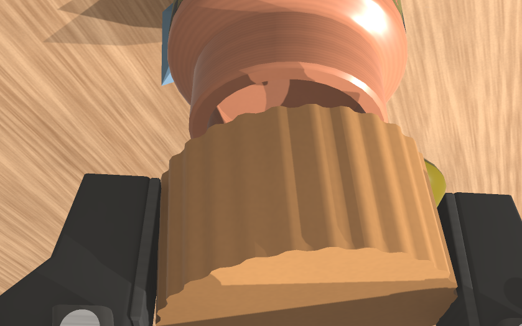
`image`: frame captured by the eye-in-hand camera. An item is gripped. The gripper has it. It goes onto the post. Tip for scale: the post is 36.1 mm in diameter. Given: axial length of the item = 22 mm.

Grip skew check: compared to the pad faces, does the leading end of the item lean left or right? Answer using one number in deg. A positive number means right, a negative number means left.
-5
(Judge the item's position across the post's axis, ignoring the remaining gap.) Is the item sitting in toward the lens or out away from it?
in
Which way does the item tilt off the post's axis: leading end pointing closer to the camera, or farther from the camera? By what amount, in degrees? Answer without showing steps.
Closer, 1°
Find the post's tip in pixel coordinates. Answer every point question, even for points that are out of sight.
(288, 136)
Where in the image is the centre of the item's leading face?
(293, 190)
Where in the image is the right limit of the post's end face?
(383, 134)
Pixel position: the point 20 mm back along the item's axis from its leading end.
(307, 306)
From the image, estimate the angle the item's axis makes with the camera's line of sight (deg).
57°
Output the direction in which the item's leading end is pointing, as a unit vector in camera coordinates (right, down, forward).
[-0.10, -0.82, 0.57]
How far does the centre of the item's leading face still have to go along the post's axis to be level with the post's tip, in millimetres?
14.8 mm
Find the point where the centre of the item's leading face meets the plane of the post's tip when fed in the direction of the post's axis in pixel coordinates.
(292, 120)
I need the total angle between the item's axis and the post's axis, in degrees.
5°
